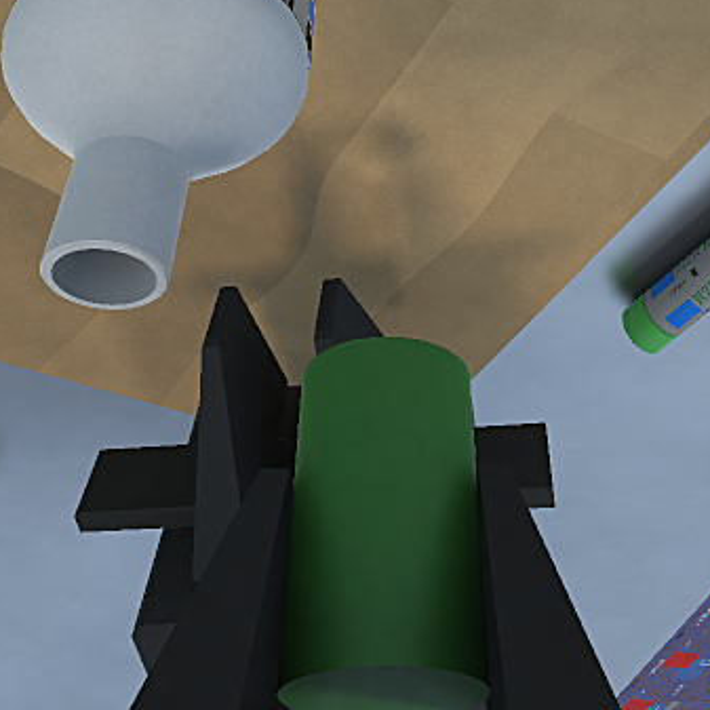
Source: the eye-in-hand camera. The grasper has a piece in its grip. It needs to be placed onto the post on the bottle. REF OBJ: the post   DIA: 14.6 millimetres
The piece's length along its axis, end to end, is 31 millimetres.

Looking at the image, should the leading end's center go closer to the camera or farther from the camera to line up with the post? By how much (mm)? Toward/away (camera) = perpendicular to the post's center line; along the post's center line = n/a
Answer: Closer, 9.9 mm
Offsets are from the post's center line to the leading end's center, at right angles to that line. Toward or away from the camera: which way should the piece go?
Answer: Toward the camera
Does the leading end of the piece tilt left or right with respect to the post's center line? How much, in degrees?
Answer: Right, 1 degree
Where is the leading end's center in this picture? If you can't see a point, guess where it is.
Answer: (386, 377)
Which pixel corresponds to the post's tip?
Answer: (104, 277)
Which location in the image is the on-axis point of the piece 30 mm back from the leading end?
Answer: (384, 684)
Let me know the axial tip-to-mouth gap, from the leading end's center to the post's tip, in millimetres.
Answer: 5.0 mm
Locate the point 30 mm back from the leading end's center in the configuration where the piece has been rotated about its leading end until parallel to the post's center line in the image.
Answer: (387, 684)
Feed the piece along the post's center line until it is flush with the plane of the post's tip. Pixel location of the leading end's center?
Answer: (386, 338)
